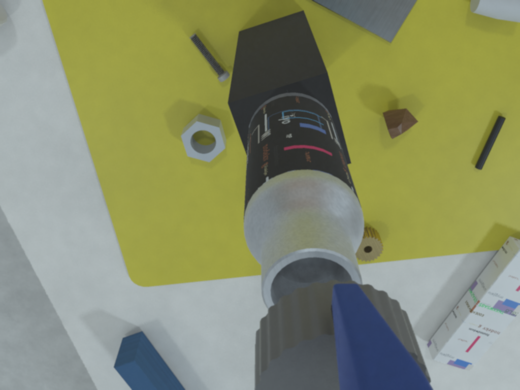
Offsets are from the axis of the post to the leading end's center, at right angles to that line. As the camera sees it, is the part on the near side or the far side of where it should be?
the near side
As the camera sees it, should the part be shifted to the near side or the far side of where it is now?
the far side
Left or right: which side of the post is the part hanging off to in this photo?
right
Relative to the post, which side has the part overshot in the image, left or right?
Right
